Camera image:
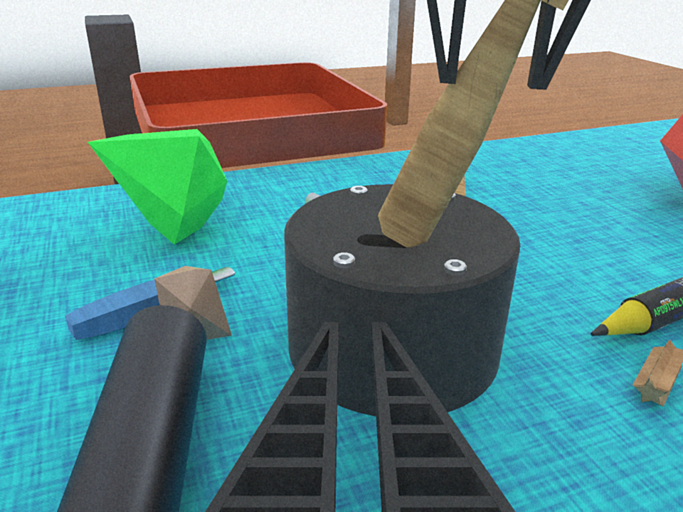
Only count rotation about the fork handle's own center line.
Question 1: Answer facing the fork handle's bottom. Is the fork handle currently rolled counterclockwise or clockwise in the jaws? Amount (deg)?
15 degrees counterclockwise

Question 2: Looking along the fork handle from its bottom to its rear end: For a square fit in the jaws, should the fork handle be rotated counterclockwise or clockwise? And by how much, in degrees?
15 degrees clockwise

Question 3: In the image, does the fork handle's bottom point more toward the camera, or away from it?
Away
